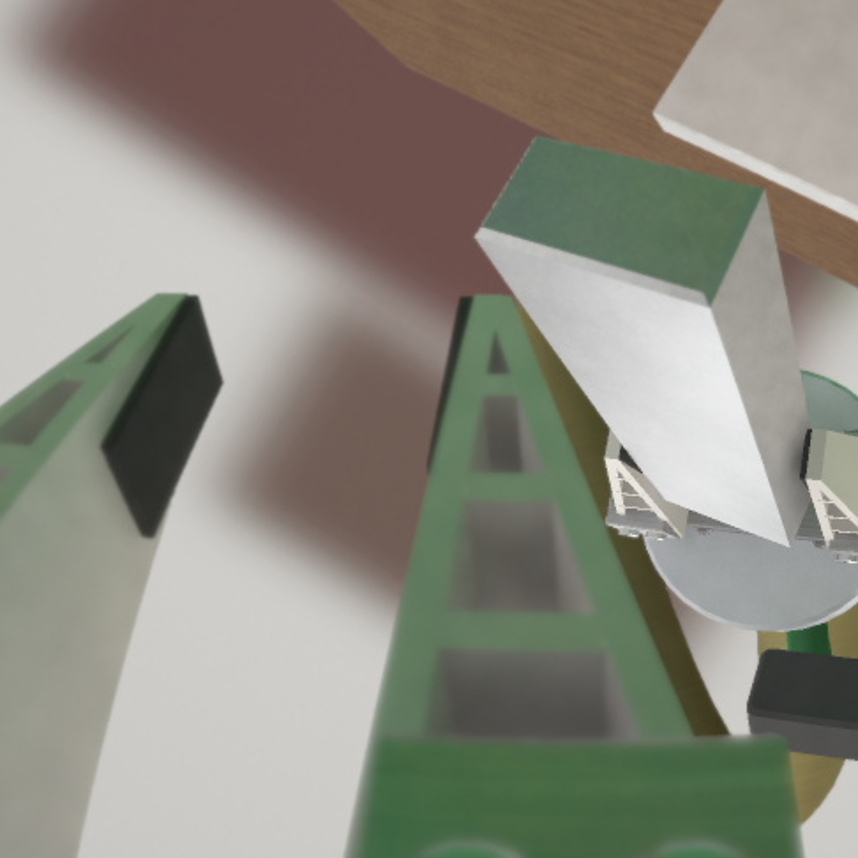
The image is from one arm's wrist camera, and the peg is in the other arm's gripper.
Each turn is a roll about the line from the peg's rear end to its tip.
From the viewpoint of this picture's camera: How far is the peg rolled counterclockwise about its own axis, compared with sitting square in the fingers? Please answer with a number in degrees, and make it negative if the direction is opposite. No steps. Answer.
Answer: -14
